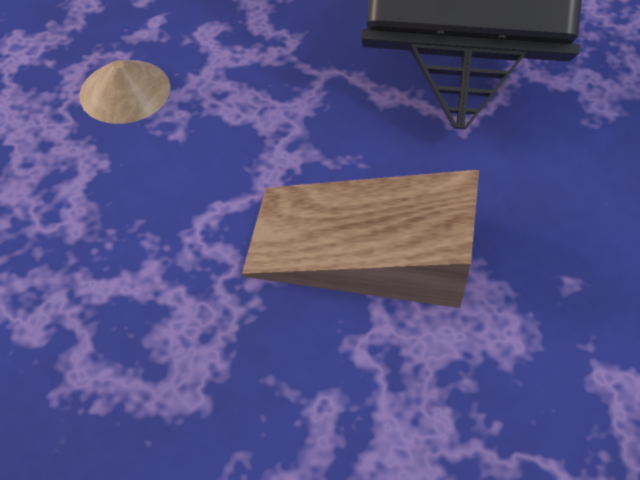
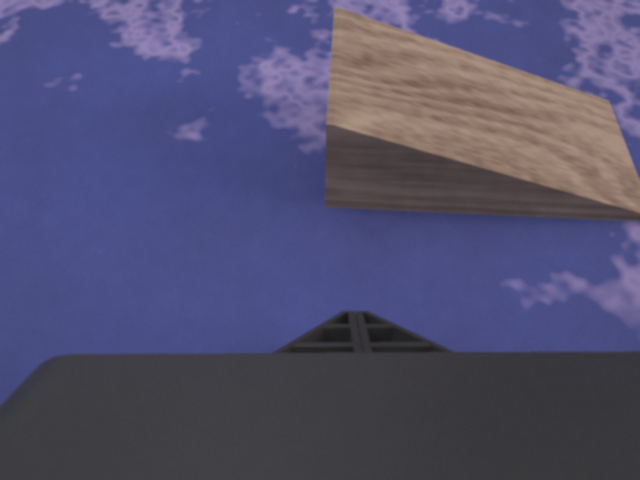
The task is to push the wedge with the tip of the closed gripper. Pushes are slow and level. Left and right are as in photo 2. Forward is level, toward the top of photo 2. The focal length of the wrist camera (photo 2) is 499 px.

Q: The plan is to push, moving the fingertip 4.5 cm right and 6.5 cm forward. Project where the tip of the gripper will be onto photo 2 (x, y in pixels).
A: (477, 154)

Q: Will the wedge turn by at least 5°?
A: Yes

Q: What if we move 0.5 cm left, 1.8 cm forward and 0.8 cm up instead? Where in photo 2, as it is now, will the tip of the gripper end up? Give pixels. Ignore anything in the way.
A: (336, 257)

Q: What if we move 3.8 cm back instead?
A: (360, 475)

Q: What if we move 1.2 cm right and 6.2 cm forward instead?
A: (382, 161)
